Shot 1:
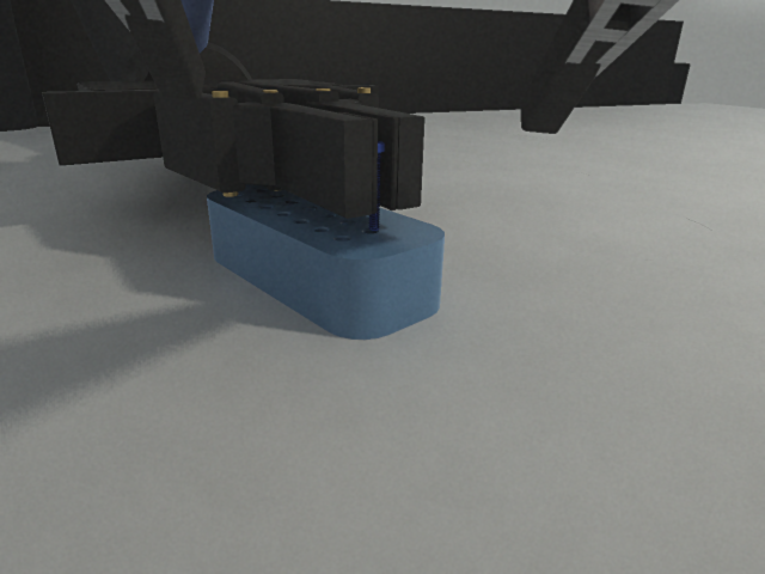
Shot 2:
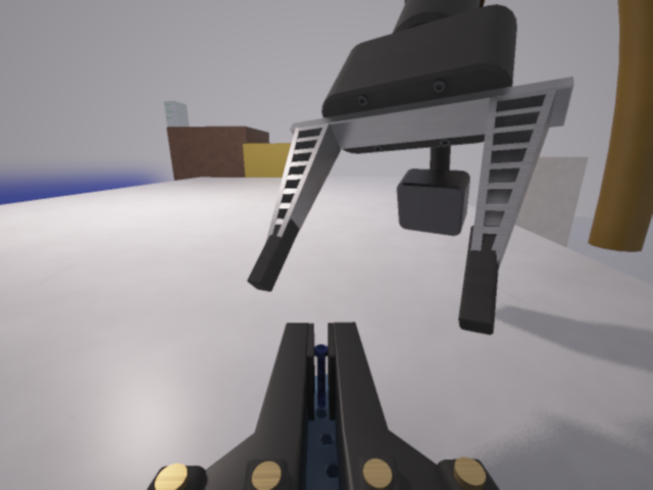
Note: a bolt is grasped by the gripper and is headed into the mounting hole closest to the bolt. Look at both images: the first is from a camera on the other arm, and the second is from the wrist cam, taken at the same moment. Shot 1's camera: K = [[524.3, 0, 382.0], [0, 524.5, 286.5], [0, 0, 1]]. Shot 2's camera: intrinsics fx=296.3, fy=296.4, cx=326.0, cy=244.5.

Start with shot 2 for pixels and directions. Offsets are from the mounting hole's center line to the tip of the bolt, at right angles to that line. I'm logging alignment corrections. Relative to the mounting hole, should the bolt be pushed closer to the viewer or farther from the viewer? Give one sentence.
It should be pushed closer to the viewer.
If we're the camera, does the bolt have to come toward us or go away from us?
toward us
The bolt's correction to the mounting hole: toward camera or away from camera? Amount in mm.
Toward camera, 2.0 mm.
